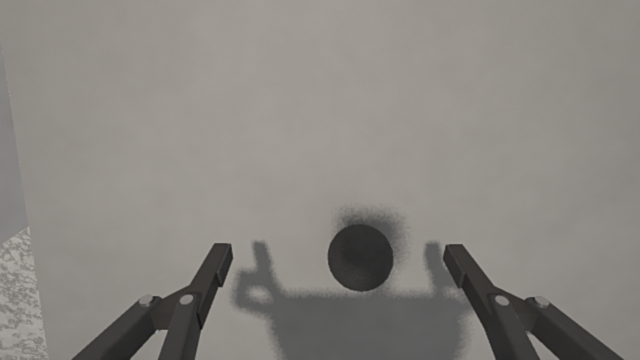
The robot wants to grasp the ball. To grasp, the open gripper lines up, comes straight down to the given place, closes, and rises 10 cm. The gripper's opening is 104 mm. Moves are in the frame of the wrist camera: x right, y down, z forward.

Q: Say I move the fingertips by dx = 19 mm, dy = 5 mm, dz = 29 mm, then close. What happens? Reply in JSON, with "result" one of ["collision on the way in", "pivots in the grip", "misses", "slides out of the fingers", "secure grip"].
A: {"result": "secure grip"}

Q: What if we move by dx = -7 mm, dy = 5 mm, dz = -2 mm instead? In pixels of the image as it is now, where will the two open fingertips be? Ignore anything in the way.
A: (216, 261) and (431, 262)

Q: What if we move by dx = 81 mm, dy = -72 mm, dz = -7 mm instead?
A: (400, 100) and (620, 101)
